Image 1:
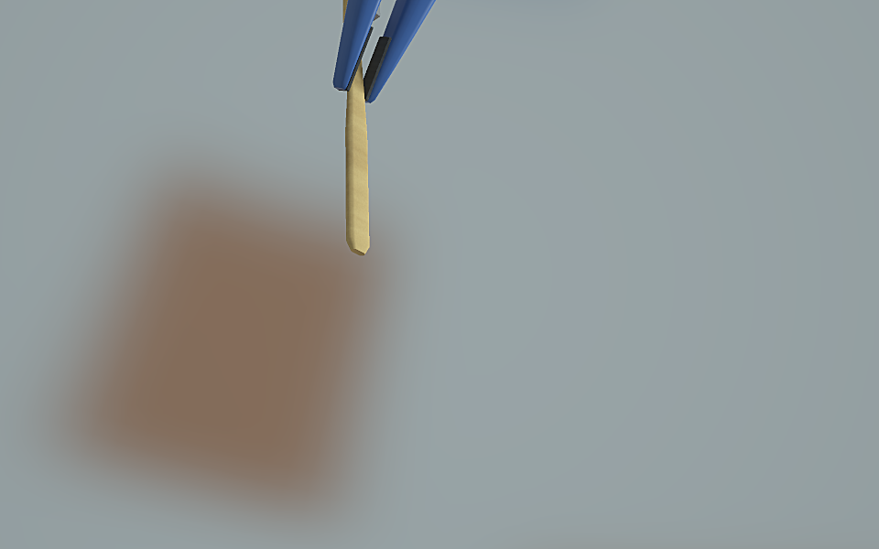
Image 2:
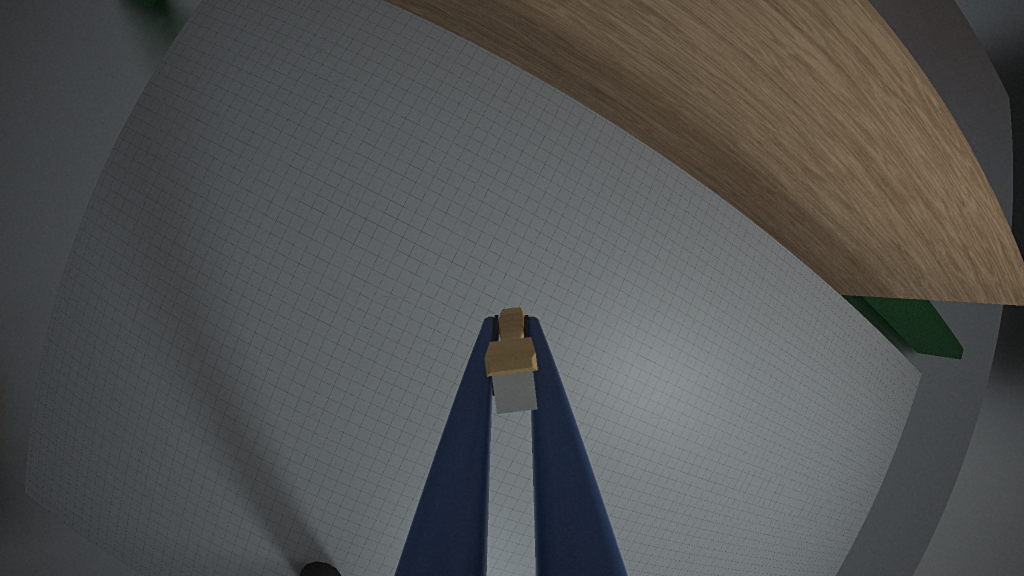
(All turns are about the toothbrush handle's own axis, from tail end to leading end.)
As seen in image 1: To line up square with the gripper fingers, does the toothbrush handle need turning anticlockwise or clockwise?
anticlockwise
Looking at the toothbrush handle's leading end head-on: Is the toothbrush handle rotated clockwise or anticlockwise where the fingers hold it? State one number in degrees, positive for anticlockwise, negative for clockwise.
-7
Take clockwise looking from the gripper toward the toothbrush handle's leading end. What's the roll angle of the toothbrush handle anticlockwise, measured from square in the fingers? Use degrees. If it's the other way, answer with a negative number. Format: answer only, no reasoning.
7
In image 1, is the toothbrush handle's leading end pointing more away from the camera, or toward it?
toward
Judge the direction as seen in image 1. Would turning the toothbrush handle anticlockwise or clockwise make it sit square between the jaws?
anticlockwise
